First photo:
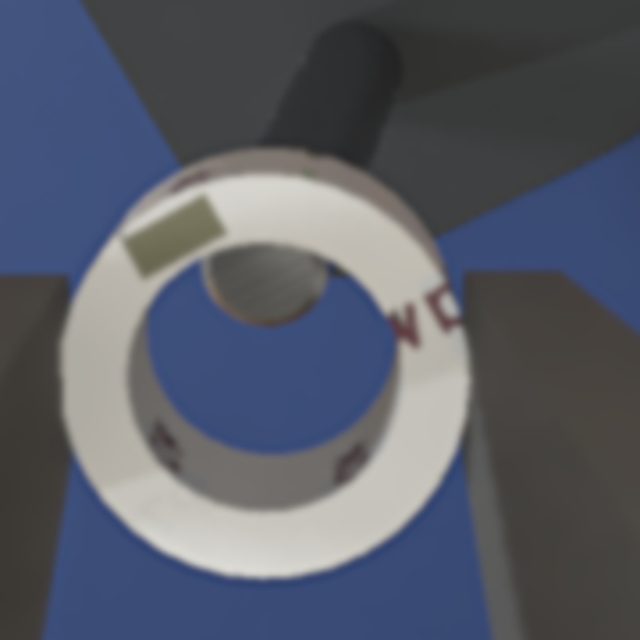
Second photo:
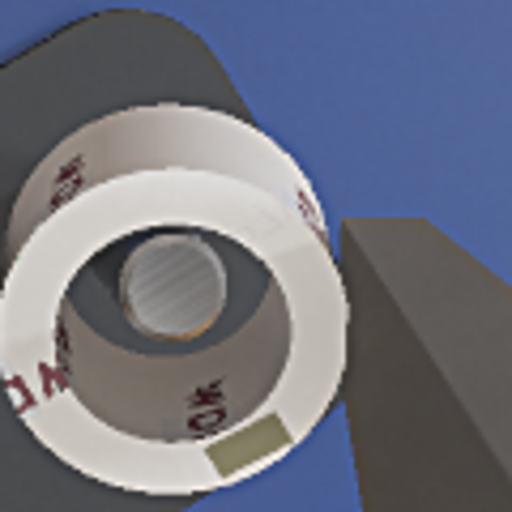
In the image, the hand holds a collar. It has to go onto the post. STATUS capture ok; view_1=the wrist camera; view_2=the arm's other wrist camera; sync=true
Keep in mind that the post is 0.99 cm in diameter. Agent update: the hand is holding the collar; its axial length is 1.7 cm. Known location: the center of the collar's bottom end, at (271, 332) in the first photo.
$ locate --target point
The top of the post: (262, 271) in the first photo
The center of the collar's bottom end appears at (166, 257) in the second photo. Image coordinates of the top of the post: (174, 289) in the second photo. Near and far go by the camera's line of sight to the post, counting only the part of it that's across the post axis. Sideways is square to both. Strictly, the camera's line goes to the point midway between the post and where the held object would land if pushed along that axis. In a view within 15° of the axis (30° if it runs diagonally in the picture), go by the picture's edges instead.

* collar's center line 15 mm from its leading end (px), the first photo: (264, 372)
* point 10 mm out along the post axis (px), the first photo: (240, 320)
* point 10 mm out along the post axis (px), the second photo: (193, 310)
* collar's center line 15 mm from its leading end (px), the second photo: (172, 325)
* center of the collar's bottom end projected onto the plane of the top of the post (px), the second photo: (160, 250)
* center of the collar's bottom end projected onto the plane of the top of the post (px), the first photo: (279, 314)
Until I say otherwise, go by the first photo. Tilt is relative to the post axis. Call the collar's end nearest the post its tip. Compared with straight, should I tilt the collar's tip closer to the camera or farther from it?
Closer to the camera.
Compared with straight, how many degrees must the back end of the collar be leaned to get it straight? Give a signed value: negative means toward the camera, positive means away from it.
+14°
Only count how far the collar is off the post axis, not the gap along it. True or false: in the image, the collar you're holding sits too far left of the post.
False
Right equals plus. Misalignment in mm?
2.5 mm
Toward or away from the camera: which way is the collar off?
Away from the camera
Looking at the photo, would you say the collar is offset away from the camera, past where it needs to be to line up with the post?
Yes
